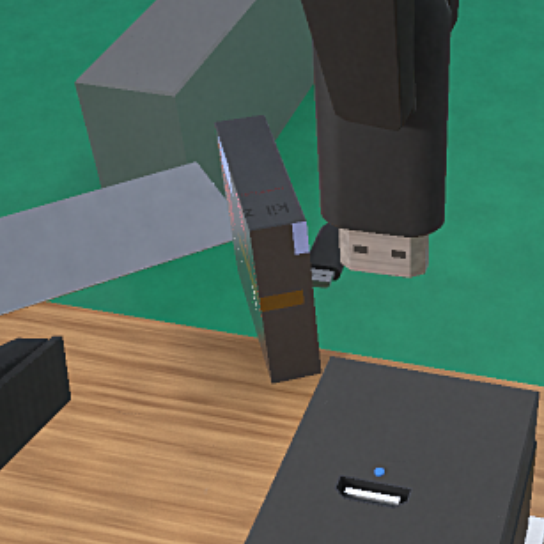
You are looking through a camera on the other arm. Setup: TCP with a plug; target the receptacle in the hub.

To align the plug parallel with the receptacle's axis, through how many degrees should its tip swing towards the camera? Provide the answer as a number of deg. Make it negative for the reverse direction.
-6
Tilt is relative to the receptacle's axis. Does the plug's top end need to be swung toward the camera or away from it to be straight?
The top end needs to be swung toward the camera.
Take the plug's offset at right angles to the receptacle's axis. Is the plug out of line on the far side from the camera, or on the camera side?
On the camera side, 1.4 mm.
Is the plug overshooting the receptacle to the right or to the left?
right
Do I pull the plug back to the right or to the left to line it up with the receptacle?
left
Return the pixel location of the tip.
[383, 267]
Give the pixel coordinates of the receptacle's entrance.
[372, 492]
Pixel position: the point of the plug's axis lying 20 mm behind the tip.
[382, 154]
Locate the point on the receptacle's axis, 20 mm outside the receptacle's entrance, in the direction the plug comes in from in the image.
[368, 423]
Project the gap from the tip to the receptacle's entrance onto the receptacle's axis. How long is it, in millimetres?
58.0 mm
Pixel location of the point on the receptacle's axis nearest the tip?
[358, 263]
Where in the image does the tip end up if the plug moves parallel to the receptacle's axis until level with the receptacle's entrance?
[392, 496]
